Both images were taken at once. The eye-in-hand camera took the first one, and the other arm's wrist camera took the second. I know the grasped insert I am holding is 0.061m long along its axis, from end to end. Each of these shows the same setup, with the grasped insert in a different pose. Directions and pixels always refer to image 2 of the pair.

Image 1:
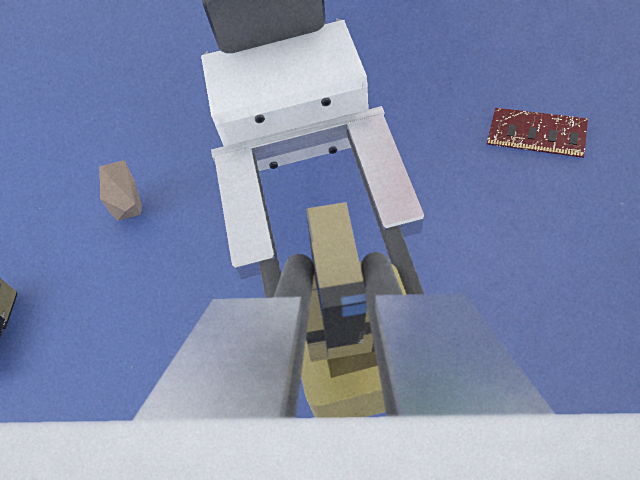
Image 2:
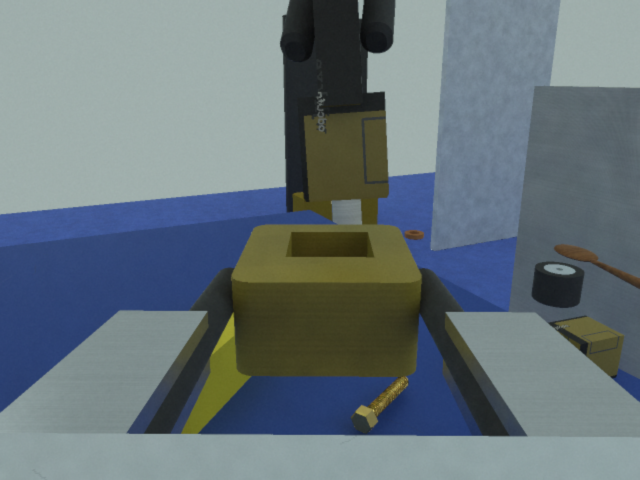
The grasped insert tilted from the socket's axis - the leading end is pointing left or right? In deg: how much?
right, 4°

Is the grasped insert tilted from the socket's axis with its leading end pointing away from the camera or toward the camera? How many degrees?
toward, 9°

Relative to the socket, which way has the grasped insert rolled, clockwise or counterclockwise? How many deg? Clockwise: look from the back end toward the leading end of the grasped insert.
clockwise, 4°

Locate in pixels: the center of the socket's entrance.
x=329, y=243

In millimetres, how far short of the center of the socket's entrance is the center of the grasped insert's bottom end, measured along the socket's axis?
14.4 mm

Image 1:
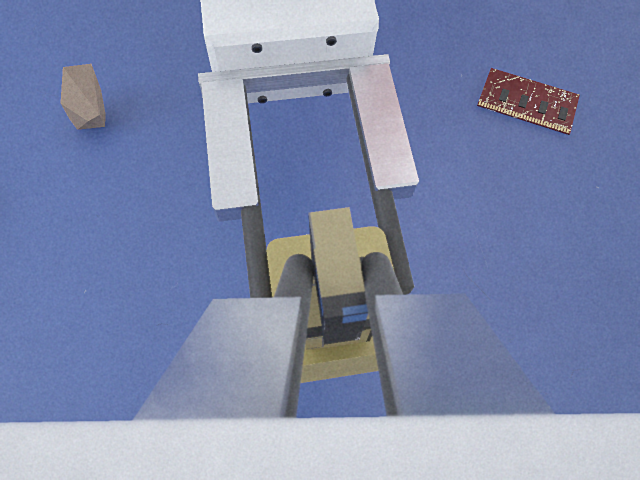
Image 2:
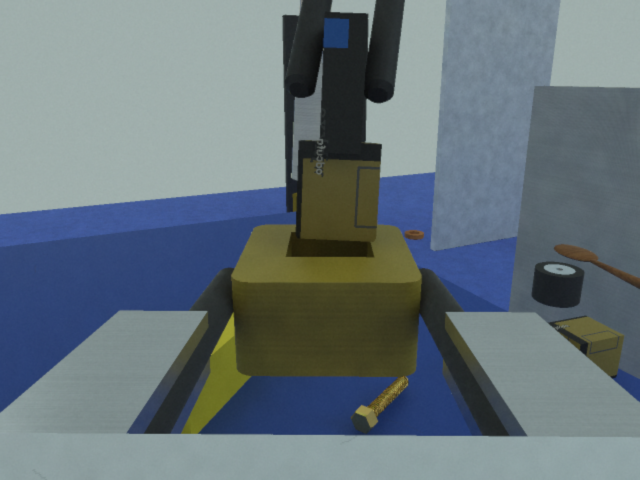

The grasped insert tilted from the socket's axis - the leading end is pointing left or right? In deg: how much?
left, 2°

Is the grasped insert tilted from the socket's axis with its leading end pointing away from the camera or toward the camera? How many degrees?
toward, 6°

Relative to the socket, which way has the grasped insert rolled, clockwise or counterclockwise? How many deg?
clockwise, 1°

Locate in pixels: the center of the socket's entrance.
x=329, y=243

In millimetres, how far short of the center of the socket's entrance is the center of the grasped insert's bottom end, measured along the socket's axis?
1.8 mm

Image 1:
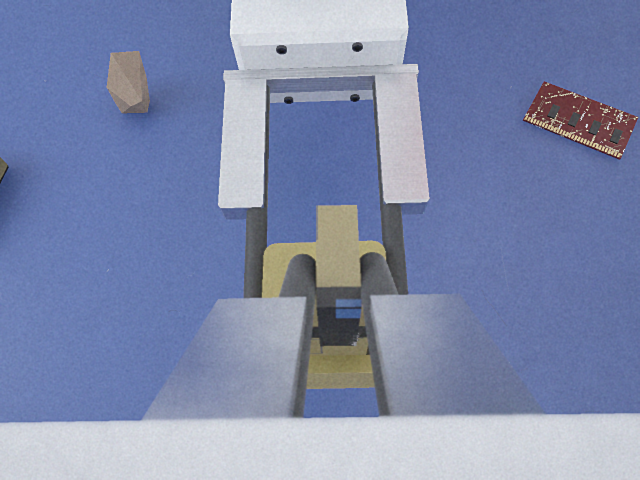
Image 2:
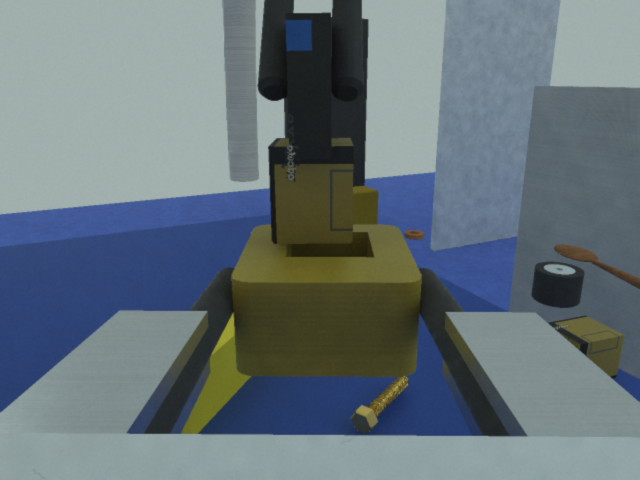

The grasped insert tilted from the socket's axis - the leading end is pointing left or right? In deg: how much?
0°

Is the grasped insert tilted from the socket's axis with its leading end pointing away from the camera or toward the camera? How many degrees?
toward, 1°

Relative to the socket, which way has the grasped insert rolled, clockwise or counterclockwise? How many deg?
0°

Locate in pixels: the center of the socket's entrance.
x=329, y=243

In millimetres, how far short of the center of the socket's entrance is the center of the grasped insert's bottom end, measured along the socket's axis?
2.0 mm

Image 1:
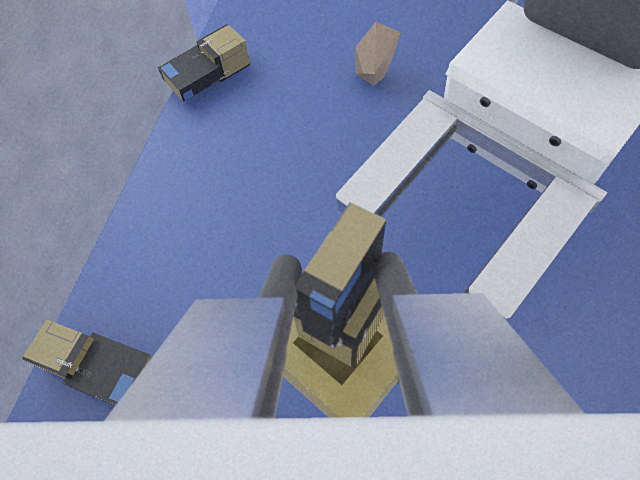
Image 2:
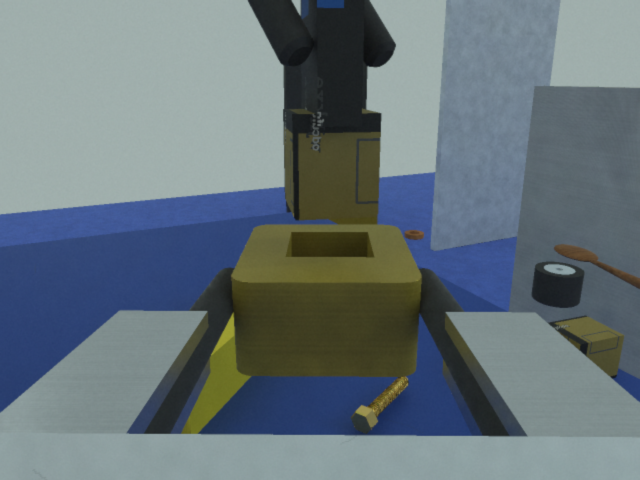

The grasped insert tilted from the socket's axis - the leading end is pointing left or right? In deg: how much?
0°

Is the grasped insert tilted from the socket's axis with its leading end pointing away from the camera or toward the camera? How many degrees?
0°

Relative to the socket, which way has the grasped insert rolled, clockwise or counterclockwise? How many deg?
counterclockwise, 10°

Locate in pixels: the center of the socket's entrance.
x=329, y=243

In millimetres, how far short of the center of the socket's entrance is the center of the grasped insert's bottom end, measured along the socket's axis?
11.3 mm

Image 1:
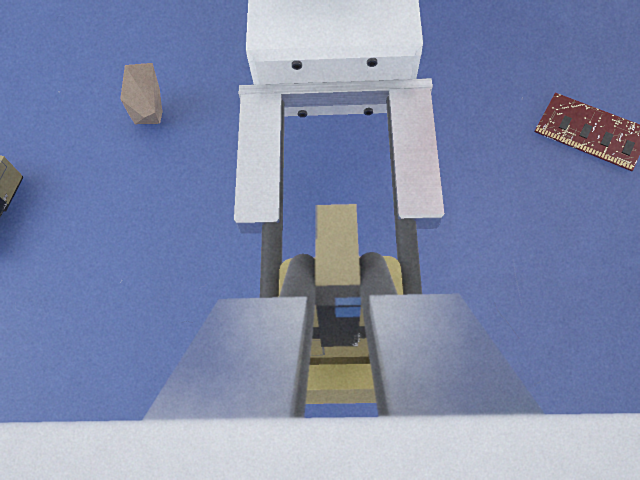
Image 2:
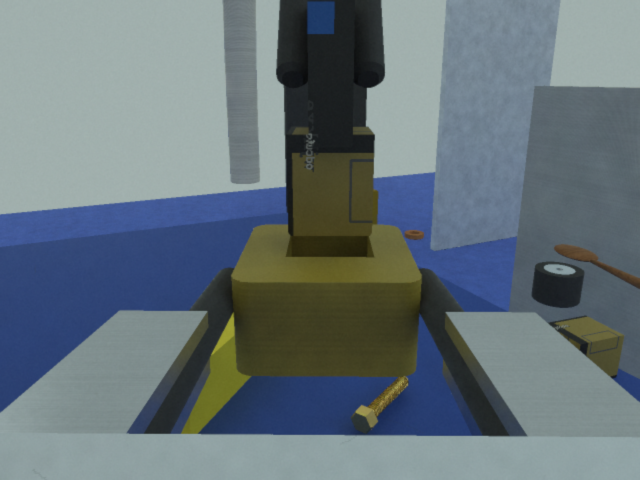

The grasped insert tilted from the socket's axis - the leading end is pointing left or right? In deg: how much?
0°

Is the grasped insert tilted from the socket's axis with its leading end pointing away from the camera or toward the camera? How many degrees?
0°

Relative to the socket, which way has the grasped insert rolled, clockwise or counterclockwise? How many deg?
0°

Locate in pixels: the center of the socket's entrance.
x=329, y=243

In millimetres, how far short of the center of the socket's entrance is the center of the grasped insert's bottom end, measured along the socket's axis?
5.8 mm

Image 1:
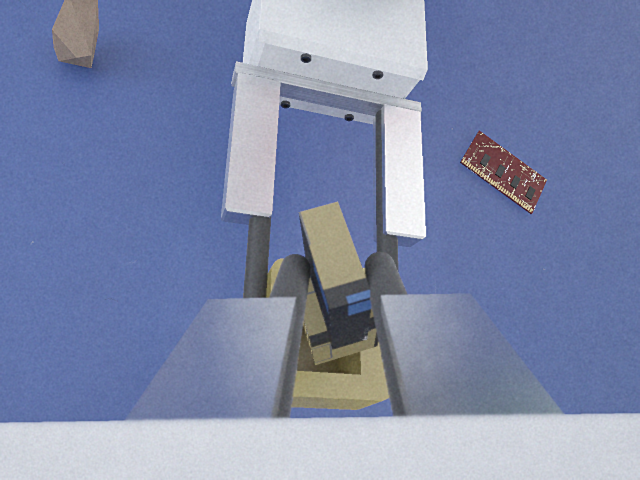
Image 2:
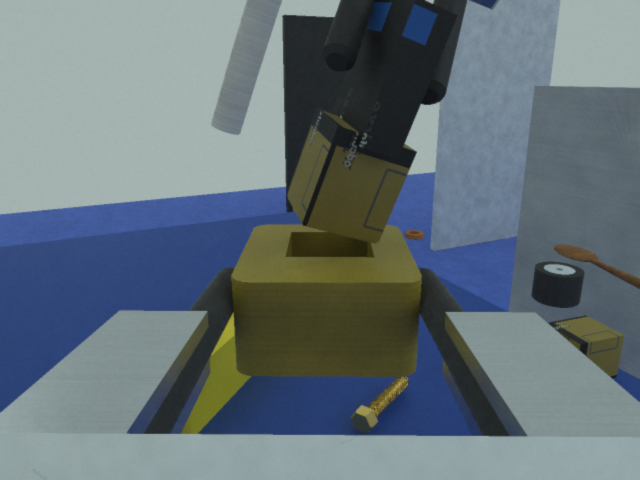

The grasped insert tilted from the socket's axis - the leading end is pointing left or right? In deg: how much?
left, 20°

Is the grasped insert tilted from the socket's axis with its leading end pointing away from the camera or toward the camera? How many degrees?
away, 2°

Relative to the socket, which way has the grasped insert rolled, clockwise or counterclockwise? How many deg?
counterclockwise, 16°

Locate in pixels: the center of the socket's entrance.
x=329, y=243

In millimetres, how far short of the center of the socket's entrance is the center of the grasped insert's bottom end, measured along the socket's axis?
8.3 mm
